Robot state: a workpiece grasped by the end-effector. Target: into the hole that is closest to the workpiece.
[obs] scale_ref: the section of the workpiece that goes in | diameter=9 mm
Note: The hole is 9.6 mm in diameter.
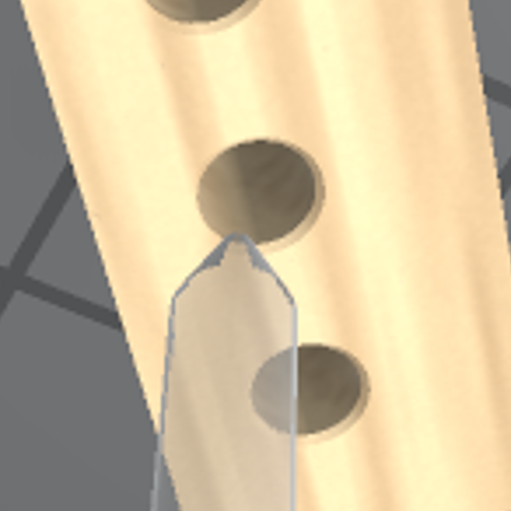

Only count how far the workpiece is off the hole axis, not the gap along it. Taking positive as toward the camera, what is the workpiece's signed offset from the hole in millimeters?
+5 mm

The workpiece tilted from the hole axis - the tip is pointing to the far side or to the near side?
Near side

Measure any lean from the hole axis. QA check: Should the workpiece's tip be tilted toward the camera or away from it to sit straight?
The tip should be tilted 4.3° away from the camera.

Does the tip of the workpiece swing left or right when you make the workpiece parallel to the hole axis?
Left

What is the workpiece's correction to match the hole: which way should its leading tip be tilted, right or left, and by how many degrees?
Left, 9.3 degrees

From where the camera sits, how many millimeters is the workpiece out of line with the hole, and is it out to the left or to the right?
2 mm, to the left

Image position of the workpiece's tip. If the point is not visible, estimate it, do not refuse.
[236, 244]

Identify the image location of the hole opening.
[257, 197]

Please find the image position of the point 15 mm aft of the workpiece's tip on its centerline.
[229, 380]

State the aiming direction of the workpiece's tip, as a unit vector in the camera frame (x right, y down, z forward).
[0.08, -0.66, 0.75]

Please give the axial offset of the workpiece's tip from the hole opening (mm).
13

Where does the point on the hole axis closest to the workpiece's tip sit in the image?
[279, 287]

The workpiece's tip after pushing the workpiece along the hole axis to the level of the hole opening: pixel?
[217, 156]
